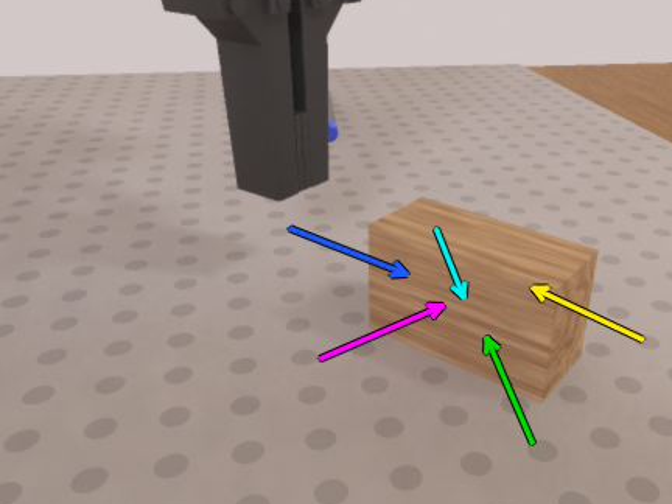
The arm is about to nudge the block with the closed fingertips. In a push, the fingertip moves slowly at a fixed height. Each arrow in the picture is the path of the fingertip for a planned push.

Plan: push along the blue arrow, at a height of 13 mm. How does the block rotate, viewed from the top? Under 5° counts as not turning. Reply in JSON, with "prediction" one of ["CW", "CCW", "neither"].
{"prediction": "neither"}
